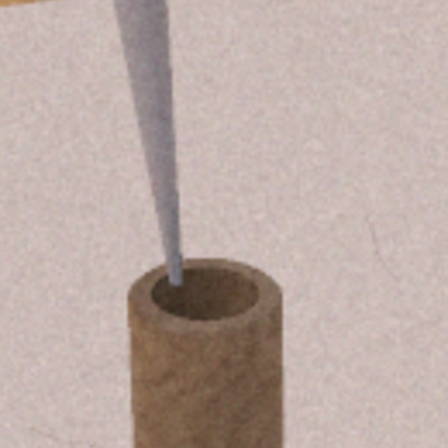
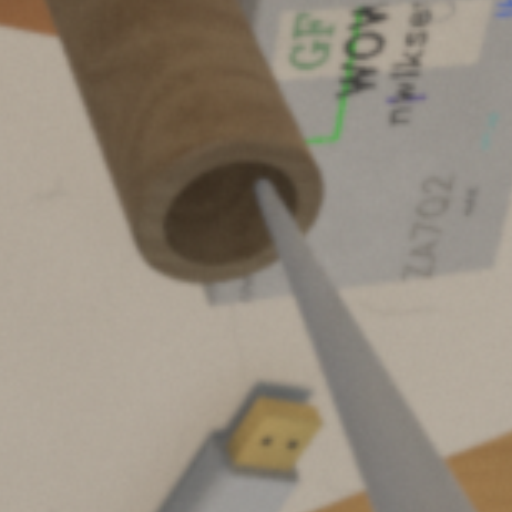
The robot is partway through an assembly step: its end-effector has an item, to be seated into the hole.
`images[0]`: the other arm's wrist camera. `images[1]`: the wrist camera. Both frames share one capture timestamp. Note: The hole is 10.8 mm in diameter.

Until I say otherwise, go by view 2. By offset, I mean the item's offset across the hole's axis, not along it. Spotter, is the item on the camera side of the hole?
Yes
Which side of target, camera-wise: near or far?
Near.
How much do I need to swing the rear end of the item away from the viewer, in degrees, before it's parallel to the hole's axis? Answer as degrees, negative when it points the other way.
5
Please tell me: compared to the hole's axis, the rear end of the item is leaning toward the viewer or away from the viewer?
Toward
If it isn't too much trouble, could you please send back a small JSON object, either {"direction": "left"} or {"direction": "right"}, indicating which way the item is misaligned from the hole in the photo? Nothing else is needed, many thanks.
{"direction": "right"}
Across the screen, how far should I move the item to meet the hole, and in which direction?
3.0 mm to the left
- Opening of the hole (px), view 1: (205, 293)
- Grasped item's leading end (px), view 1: (176, 281)
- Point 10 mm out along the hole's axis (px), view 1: (203, 204)
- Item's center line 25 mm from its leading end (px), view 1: (147, 55)
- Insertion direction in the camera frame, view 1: [-0.07, 0.81, 0.58]
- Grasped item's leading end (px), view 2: (262, 186)
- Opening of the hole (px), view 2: (231, 214)
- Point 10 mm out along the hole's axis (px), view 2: (268, 300)
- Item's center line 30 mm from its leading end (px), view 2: (387, 440)
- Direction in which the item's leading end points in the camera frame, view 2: [-0.41, -0.52, 0.75]
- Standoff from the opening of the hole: 0.2 mm
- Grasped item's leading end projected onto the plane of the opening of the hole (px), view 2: (261, 184)
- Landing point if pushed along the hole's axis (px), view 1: (176, 283)
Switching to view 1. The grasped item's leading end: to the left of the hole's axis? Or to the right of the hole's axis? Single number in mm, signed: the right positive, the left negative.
-2.8
